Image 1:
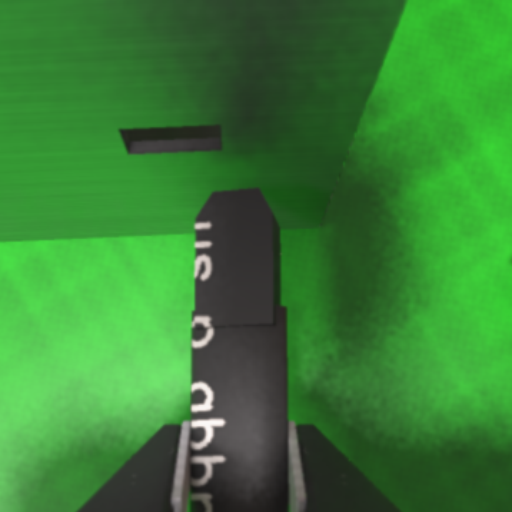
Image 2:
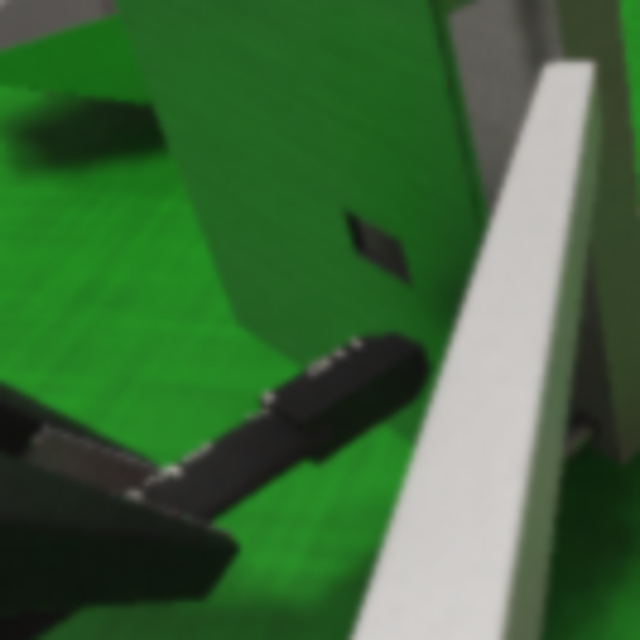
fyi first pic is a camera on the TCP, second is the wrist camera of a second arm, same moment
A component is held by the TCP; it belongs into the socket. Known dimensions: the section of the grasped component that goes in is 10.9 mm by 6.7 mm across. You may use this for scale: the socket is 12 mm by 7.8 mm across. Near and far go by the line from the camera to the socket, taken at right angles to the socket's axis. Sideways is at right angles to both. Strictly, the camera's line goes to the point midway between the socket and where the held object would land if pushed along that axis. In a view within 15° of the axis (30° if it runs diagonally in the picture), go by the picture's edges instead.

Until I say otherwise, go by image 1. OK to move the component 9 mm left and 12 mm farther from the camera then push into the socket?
Not yet. That move goes the wrong way. Tilt the component's tail end 3° right and 4° farther from the camera, pivoting on its leading end. Twist it 12° clockwise, as seen from its tail end. Move the component 9 mm left and 12 mm closer to the camera. Then slide it straight in.
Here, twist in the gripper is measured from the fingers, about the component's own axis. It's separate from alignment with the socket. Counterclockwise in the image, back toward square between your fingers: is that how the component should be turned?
No
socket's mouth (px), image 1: [172, 140]
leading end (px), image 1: [238, 195]
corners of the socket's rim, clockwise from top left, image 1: [120, 129], [218, 125], [220, 149], [129, 153]
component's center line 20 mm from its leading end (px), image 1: [238, 331]
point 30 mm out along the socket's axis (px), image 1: [181, 374]
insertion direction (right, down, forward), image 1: [-0.05, -0.99, 0.10]
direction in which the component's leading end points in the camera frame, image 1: [0.00, -0.98, 0.18]
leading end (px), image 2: [414, 350]
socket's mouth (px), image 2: [377, 247]
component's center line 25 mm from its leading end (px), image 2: [250, 455]
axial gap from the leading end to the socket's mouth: 4 mm
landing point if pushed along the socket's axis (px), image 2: [434, 335]
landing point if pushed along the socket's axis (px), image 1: [237, 170]
